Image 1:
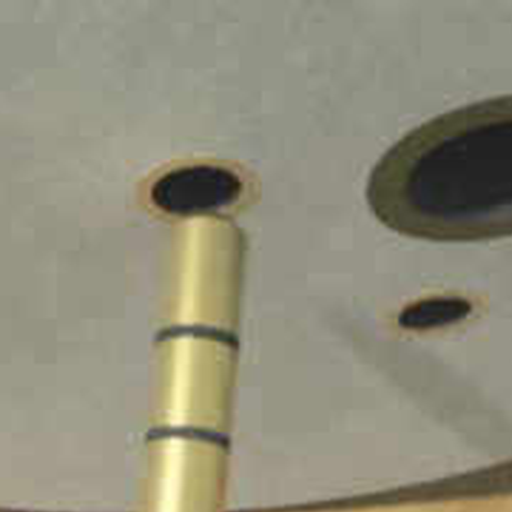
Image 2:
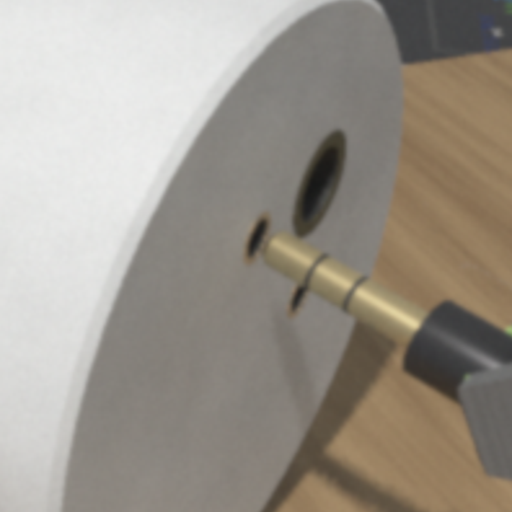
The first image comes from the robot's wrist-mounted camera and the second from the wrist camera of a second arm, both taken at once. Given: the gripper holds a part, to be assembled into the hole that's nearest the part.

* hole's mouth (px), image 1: [196, 191]
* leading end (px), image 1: [208, 224]
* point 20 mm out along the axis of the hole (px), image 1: [213, 443]
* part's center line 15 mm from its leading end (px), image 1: [190, 418]
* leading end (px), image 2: [271, 245]
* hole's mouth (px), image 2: [257, 238]
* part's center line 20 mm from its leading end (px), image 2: [373, 304]
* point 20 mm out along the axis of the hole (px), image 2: [371, 280]
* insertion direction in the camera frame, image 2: [-0.80, -0.38, 0.47]
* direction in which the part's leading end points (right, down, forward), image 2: [-0.69, -0.53, 0.50]
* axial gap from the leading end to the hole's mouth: 2.3 mm
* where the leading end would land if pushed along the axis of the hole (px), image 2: [258, 240]
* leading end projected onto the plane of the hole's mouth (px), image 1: [206, 196]
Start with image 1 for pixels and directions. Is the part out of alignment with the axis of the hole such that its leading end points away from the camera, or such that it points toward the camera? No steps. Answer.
toward
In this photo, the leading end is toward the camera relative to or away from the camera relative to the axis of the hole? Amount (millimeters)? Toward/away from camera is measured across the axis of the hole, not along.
away, 0.8 mm
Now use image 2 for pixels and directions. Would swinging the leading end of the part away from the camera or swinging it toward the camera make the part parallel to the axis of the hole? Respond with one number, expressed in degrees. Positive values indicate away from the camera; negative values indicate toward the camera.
-4
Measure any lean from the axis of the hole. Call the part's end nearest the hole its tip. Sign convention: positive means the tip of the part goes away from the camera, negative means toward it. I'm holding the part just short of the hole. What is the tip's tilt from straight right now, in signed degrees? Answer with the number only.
4
